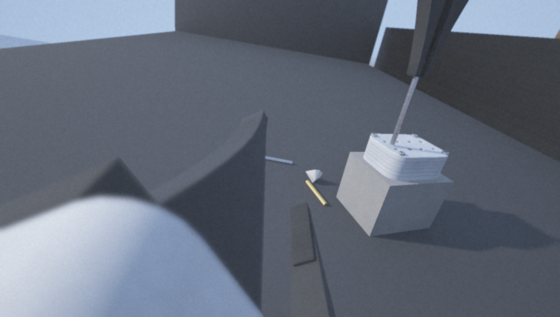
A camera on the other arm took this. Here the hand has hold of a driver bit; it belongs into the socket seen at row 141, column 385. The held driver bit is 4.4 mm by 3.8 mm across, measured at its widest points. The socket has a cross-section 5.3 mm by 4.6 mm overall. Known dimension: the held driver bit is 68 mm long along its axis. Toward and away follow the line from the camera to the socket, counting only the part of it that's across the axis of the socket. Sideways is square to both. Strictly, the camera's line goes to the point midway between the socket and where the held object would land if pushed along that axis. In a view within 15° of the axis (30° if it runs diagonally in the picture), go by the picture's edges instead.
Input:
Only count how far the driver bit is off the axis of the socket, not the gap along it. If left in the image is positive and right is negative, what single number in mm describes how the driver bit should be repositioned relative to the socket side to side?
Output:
+6.0 mm
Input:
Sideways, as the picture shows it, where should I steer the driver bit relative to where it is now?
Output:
Further left
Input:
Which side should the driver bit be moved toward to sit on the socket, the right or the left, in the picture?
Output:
left
